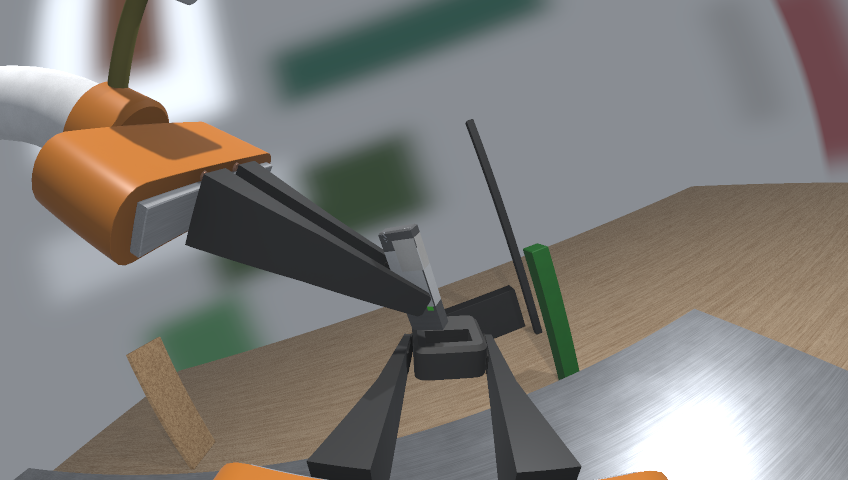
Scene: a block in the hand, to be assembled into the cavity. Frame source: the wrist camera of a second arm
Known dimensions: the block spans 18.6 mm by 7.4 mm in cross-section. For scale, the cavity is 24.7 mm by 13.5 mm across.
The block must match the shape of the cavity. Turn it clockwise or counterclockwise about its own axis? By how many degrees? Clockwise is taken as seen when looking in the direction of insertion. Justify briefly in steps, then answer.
Across its tip, its midline runs from x=417, y=326 to x=444, y=326
Matched to the cavity, that would run from x=415, y=331 to x=445, y=322
So it's rolled about 29° clockwise
=> Counterclockwise, 29°

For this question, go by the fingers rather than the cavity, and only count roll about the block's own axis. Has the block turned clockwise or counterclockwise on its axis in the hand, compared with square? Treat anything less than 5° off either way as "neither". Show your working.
Across its tip, its midline runs from x=417, y=326 to x=444, y=326
Square in the fingers, that would run from x=415, y=330 to x=445, y=322
So it's rolled about 27° clockwise
=> Clockwise

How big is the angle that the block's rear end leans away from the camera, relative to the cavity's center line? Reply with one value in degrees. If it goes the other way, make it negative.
-4

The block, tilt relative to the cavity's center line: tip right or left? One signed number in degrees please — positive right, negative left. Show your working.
Tip at x=430, y=326
50 mm back along its center line: x=401, y=241
If it were straight, that would be at x=430, y=235
The difference has a component of 28.2 px left
At about 2.05 px/mm, that's 28.2 / 2.05 = 13.8 mm
Its rear end leans asin(13.8 / 50) = 16° that way, so its tip points right
=> +16
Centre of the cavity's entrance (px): x=448, y=336
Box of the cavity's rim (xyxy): [424, 328, 472, 343]
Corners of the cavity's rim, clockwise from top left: x=424, y=331, x=468, y=328, x=472, y=340, x=426, y=343
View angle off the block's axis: 59°
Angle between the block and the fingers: 46°
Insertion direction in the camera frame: [0.01, 0.97, 0.25]
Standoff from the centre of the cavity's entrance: 6.1 mm
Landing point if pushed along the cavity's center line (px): x=430, y=336
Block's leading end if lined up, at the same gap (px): x=448, y=326
